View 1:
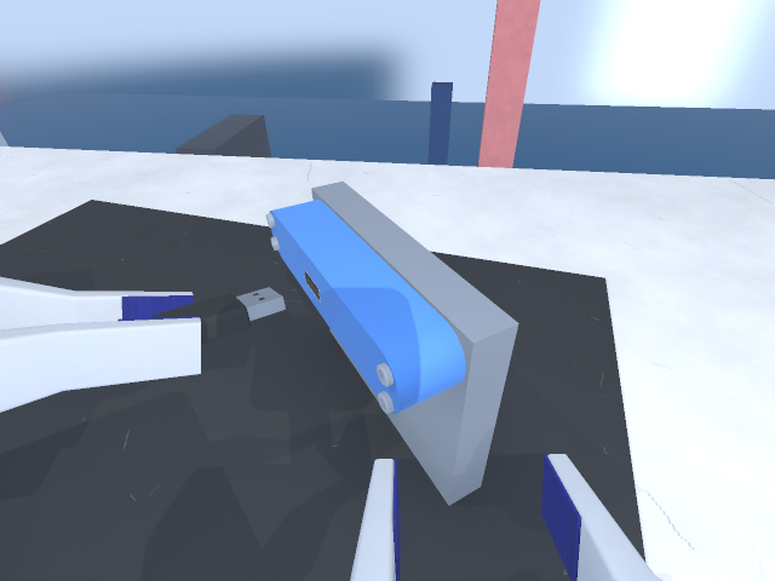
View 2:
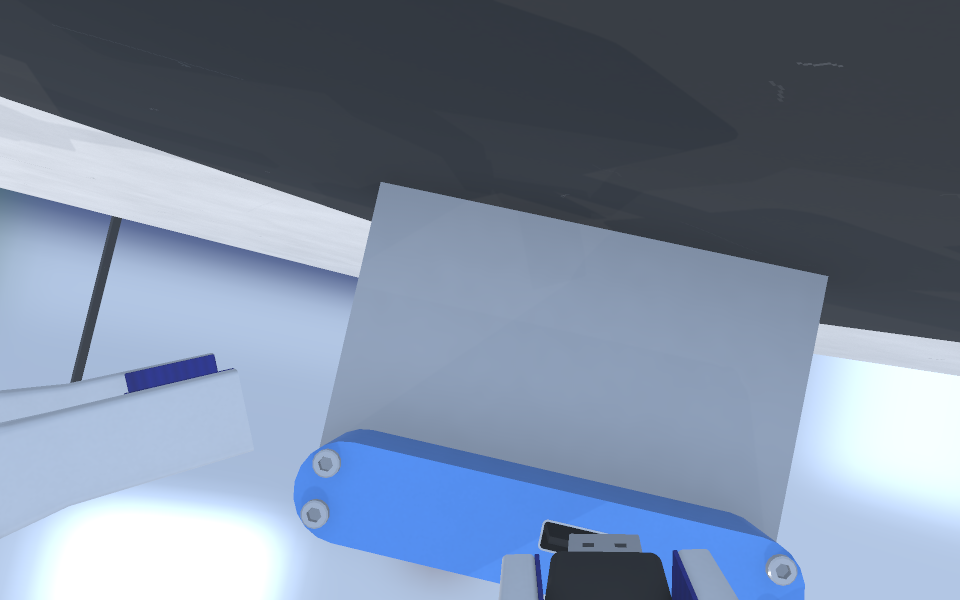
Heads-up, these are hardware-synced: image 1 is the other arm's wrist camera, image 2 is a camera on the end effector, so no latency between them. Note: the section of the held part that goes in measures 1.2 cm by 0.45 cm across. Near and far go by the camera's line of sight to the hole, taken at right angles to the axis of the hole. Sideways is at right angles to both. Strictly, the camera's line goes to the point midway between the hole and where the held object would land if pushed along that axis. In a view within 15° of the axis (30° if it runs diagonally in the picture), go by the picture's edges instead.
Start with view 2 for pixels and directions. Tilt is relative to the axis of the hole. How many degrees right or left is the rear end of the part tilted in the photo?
7.9° left.
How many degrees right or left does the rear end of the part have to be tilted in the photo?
7.9° right.
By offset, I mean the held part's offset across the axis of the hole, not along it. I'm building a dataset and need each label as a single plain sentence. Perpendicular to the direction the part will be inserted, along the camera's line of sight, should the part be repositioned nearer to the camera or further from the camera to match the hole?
It should be repositioned further from the camera.
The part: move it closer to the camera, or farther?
Farther
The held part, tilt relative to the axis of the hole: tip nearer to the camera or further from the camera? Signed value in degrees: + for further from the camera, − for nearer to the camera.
-0.5
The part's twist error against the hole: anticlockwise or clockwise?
The twist error is anticlockwise.
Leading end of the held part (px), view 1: (277, 297)
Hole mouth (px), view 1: (311, 285)
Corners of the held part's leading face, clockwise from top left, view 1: (269, 286), (283, 296), (286, 309), (272, 299)
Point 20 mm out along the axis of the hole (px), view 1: (249, 304)
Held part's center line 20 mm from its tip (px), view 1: (214, 317)
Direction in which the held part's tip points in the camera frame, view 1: [0.81, -0.30, 0.50]
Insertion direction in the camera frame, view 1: [0.87, -0.31, 0.38]
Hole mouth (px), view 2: (574, 542)
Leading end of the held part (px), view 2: (604, 546)
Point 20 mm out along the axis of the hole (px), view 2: (587, 578)
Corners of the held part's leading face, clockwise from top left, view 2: (569, 533), (638, 533), (640, 559), (570, 558)
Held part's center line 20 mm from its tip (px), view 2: (607, 595)
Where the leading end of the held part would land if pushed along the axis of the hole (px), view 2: (596, 529)
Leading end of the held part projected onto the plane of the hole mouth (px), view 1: (309, 287)
